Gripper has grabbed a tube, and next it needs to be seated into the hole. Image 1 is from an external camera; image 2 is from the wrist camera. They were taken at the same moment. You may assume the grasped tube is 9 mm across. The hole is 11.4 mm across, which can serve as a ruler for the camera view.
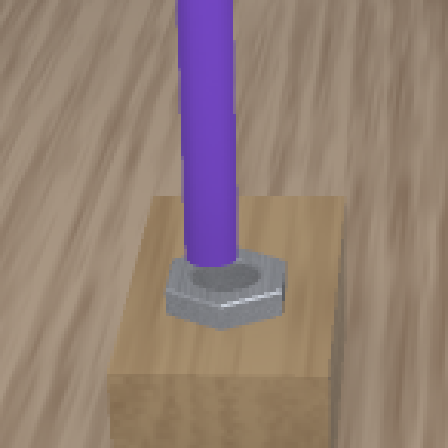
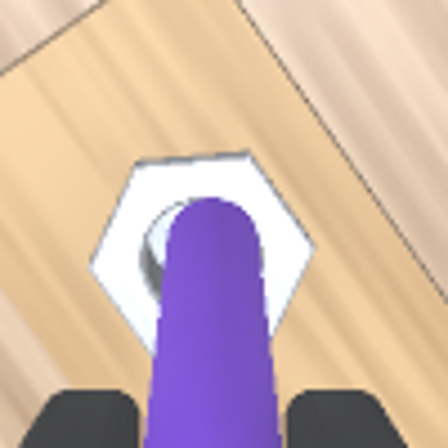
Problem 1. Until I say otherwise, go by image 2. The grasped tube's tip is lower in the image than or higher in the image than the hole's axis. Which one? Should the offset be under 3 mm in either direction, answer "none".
none
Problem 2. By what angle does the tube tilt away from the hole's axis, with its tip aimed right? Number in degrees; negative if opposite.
0.4
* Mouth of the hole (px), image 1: (225, 274)
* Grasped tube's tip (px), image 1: (211, 255)
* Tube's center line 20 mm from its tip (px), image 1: (208, 146)
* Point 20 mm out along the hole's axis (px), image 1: (222, 166)
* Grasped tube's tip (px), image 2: (212, 243)
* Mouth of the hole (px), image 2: (201, 259)
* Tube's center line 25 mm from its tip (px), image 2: (212, 283)
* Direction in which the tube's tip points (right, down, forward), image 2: [0.00, -0.14, 0.99]
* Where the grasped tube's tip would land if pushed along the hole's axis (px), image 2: (212, 237)
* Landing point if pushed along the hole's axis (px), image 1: (212, 277)
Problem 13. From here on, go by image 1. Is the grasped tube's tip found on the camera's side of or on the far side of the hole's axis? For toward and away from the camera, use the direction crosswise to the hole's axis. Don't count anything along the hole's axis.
Camera's side
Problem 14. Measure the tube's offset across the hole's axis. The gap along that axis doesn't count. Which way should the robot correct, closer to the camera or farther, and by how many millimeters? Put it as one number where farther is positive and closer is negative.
+0.9 mm
